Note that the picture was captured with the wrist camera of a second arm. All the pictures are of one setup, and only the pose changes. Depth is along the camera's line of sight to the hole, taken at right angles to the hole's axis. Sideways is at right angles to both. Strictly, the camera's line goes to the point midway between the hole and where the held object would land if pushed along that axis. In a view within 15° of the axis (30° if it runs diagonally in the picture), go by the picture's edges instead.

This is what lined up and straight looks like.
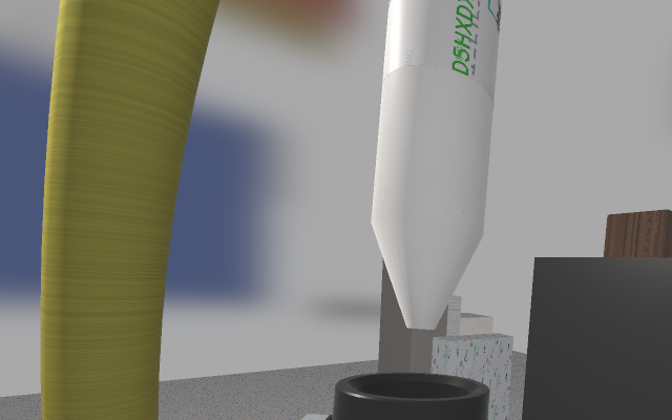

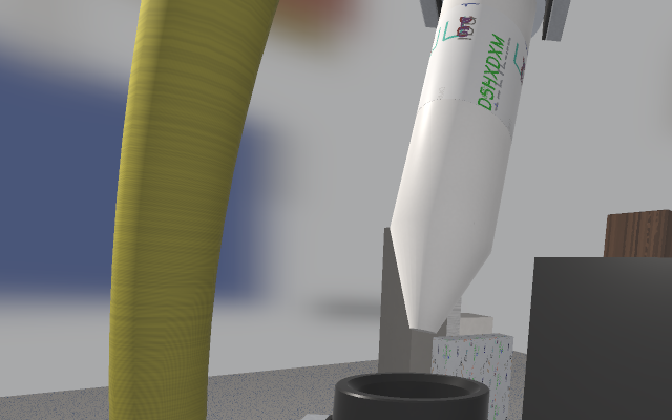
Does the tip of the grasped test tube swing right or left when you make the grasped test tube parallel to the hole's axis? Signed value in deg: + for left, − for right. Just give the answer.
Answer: -7
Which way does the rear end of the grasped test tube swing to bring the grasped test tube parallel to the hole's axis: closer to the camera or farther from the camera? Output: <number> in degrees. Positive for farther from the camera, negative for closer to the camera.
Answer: -8
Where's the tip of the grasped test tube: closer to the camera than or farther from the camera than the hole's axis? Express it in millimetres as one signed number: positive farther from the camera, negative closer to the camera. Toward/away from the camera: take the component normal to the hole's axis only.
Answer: 3.5

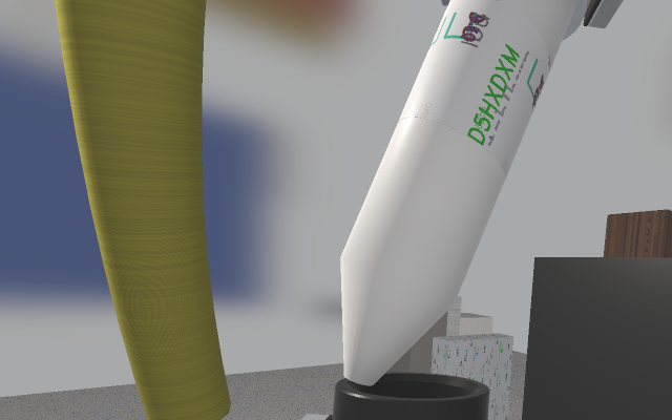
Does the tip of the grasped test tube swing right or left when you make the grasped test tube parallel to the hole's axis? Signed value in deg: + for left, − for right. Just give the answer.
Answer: -17
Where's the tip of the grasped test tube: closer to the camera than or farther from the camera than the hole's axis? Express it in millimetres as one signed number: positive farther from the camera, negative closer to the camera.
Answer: -3.0

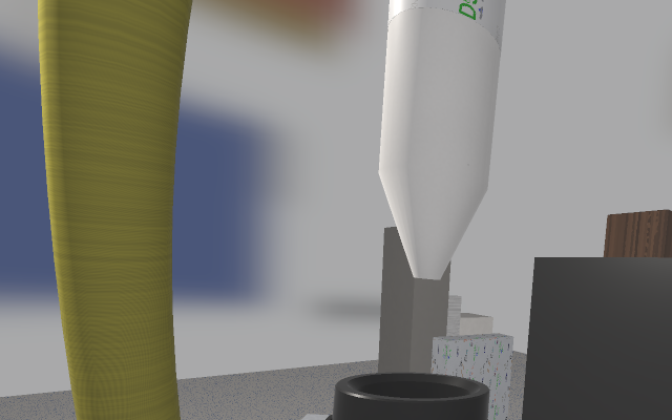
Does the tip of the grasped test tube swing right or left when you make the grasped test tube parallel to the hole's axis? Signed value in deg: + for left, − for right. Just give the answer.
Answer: 0
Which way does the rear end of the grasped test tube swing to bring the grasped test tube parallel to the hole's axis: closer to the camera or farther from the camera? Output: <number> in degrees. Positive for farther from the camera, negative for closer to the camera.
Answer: 7
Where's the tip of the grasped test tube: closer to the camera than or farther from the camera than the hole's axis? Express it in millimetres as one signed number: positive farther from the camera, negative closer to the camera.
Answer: 5.1

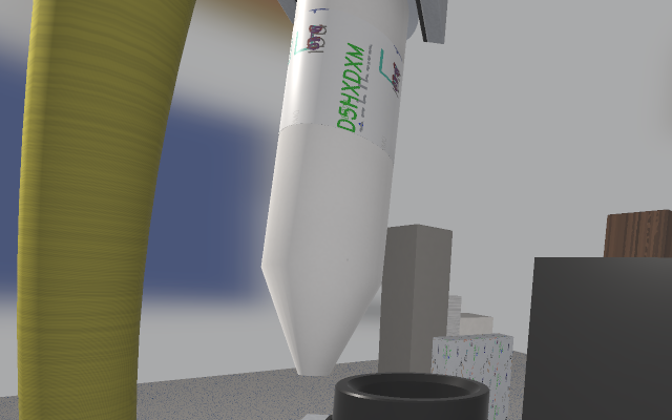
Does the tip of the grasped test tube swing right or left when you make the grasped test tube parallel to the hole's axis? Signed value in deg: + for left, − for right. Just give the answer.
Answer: -1
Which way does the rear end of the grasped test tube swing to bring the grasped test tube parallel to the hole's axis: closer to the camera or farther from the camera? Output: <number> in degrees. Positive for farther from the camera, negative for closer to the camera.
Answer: -5

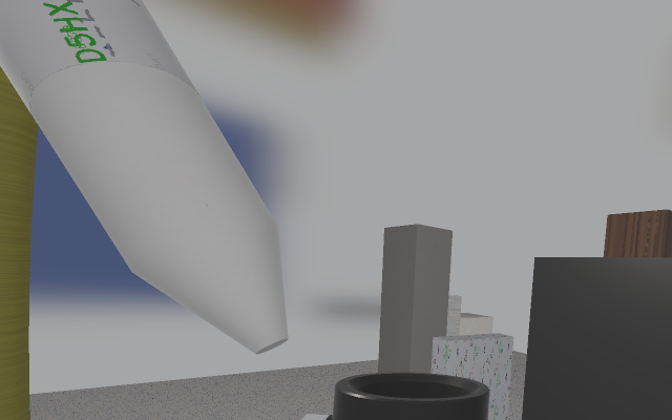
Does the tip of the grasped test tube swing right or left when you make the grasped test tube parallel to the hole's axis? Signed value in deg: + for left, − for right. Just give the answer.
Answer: 33

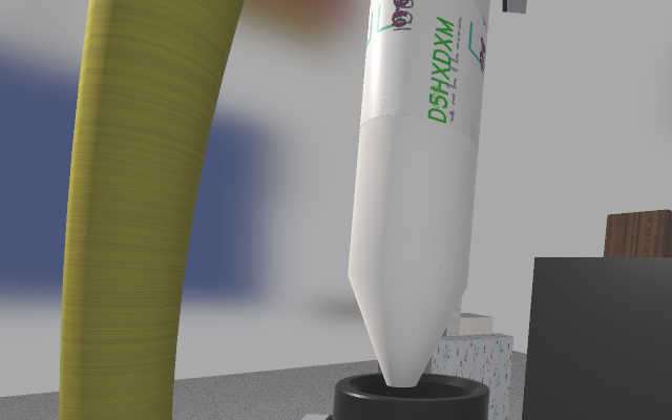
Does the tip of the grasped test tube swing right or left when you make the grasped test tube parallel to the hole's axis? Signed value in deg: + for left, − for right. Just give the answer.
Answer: 0
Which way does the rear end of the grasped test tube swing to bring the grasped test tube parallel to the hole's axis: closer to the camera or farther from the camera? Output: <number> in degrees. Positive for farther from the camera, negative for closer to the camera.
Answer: 0
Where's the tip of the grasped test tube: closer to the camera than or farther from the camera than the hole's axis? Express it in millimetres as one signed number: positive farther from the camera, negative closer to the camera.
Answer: -3.8
